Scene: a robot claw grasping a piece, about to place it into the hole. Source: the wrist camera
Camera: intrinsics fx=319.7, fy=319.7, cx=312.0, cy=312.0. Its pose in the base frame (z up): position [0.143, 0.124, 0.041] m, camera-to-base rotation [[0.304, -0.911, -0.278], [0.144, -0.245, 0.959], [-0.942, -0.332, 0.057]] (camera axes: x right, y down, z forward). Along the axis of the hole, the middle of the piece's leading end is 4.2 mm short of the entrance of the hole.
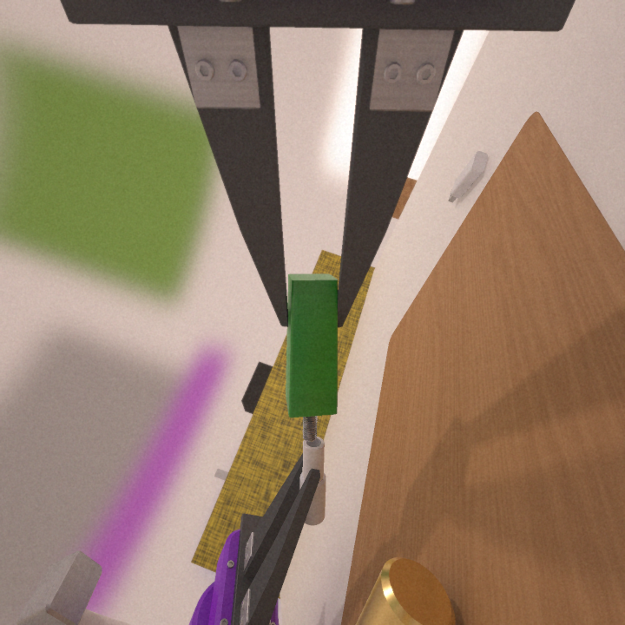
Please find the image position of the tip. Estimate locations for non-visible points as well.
[309, 437]
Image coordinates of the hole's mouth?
[313, 442]
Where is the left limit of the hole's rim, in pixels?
[306, 442]
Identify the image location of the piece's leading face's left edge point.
[302, 437]
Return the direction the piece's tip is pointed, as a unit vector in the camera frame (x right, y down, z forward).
[-0.01, 0.97, 0.25]
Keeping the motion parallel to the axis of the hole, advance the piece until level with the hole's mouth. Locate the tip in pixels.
[309, 444]
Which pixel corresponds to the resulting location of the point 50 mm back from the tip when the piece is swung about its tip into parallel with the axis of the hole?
[310, 353]
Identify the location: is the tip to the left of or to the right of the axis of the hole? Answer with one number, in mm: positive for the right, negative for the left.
-2.3
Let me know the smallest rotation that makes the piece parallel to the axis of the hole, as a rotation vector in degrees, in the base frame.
[0, 0, 0]
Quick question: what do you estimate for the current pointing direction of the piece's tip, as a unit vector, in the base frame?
[-0.96, 0.00, -0.29]
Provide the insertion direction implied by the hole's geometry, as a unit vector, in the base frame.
[-0.96, 0.00, -0.29]
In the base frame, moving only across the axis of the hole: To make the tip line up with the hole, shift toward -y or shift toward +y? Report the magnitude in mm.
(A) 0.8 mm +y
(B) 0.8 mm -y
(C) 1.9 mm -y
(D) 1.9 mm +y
D
